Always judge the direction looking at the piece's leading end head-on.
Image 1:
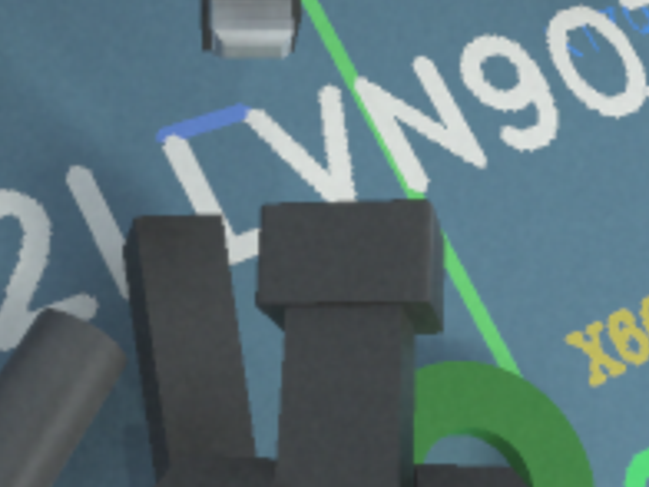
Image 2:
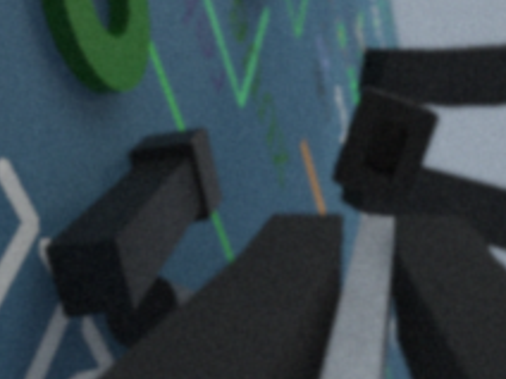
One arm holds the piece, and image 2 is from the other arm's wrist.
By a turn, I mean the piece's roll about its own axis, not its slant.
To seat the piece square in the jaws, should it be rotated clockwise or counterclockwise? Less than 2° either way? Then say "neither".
Counterclockwise
